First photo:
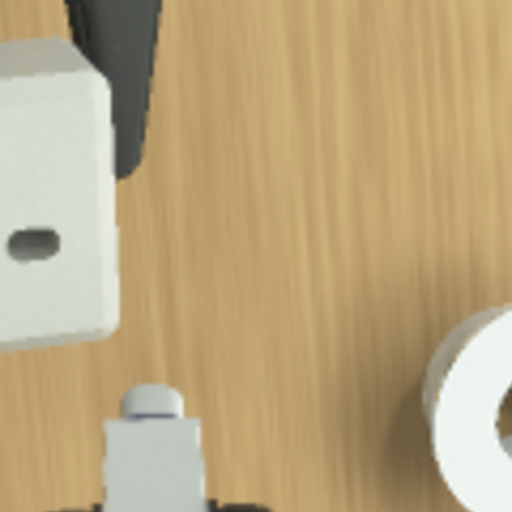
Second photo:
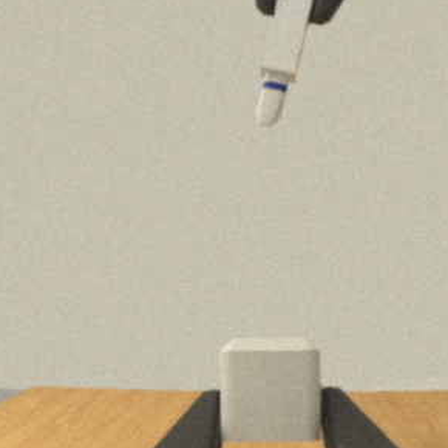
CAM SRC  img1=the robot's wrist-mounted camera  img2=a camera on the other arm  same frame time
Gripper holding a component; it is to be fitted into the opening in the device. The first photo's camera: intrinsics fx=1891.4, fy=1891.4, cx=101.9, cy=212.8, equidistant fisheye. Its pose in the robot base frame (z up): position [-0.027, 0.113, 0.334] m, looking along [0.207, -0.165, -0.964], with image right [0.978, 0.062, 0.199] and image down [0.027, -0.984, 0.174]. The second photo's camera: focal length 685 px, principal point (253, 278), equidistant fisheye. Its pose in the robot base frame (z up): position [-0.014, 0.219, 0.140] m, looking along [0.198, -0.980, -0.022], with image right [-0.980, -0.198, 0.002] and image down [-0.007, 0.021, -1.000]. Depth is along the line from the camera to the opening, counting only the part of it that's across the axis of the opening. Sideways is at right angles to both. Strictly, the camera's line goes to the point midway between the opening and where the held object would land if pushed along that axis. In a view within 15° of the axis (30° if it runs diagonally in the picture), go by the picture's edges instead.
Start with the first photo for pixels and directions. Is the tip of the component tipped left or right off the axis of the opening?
right
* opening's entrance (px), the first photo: (33, 244)
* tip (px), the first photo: (151, 392)
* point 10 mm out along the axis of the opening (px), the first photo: (50, 274)
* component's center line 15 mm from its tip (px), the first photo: (153, 465)
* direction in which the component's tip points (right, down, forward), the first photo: [0.01, -0.32, 0.95]
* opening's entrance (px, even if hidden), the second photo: (276, 340)
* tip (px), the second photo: (265, 124)
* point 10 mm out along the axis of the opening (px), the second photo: (275, 294)
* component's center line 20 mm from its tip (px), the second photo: (284, 47)
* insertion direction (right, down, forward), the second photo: [0.01, 0.99, -0.12]
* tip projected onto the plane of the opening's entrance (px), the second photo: (268, 340)
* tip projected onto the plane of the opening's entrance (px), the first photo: (45, 225)
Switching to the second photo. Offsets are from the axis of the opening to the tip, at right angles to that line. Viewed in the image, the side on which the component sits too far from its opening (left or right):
Left
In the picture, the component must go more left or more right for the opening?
More right
